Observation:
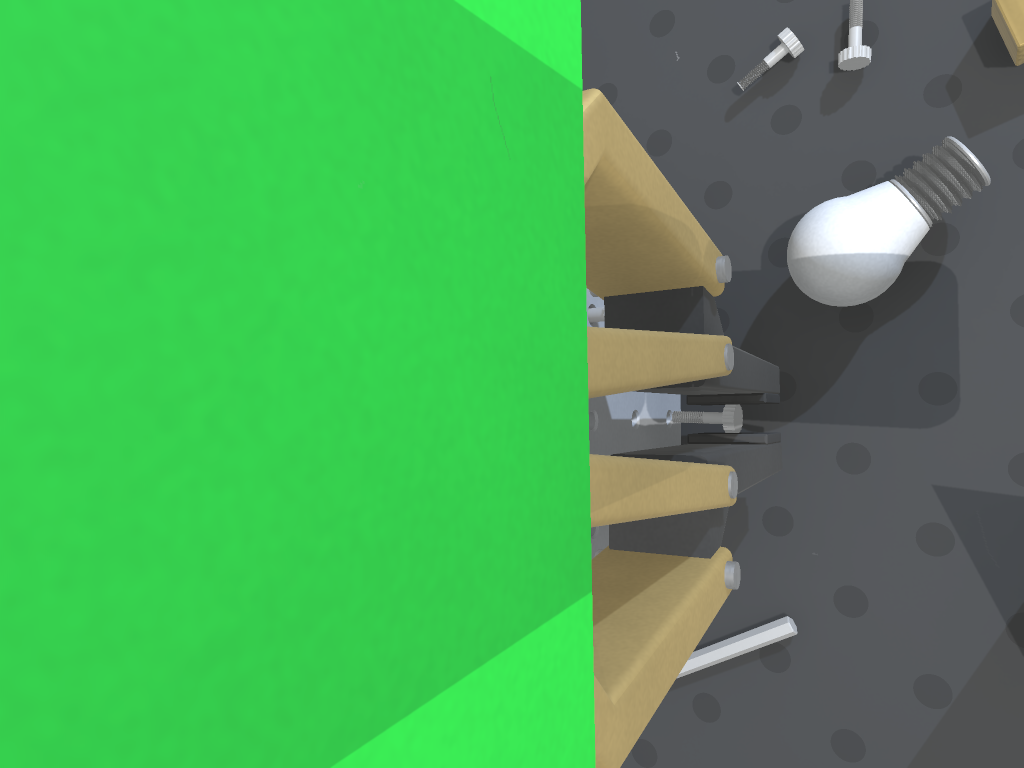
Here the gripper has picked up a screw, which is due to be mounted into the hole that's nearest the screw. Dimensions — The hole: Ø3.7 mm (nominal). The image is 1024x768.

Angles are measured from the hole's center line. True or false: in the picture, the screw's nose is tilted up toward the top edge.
True

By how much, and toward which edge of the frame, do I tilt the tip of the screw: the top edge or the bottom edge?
2° toward the bottom edge

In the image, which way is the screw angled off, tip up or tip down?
Tip up
